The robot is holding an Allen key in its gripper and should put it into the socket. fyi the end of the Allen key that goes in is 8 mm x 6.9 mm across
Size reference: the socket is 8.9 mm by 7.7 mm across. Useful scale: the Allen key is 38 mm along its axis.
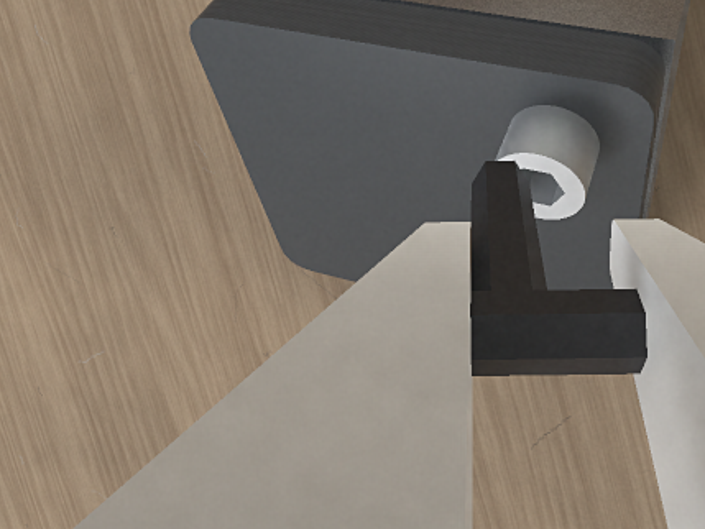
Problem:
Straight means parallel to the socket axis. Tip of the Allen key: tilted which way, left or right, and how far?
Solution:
12° to the left
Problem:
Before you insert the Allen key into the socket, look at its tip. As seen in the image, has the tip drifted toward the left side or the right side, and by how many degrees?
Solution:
The left side, 12 degrees
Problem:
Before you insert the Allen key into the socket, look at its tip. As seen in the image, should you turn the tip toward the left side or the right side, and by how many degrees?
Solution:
The right side, 12 degrees
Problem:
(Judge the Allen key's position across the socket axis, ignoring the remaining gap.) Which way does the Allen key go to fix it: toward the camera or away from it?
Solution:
Away from the camera, 9.1 mm.
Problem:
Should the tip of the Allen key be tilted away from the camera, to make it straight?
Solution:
No
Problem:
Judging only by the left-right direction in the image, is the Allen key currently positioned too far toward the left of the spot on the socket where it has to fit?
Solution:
Yes
